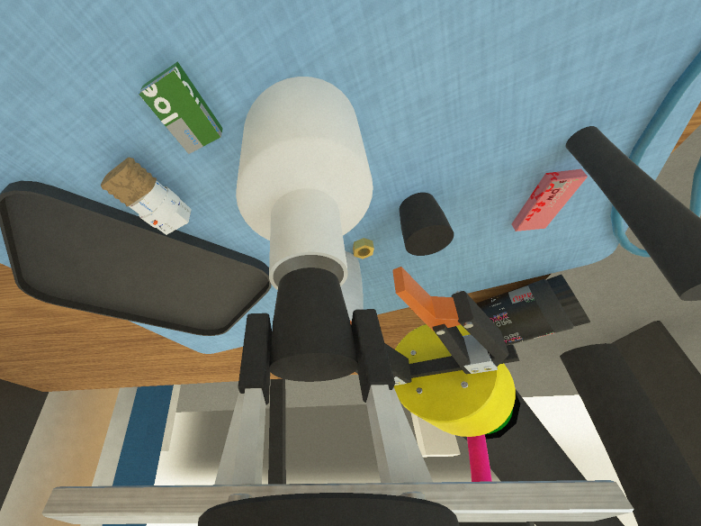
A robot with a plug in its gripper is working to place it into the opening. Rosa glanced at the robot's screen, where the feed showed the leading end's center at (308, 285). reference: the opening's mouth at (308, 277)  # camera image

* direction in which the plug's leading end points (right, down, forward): [-0.01, -0.84, 0.54]
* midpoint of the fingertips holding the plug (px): (310, 322)
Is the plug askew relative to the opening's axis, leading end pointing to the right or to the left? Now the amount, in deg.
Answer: 0.0°
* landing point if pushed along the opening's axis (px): (308, 277)
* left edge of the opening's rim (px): (273, 279)
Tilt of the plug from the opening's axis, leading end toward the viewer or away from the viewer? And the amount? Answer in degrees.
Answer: 0.0°
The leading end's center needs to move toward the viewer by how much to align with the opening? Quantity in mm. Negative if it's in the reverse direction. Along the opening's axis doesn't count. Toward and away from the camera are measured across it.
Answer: 0.0
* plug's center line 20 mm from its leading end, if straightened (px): (311, 329)
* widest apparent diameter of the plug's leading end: 61 px
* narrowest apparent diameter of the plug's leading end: 33 px
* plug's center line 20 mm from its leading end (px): (311, 329)
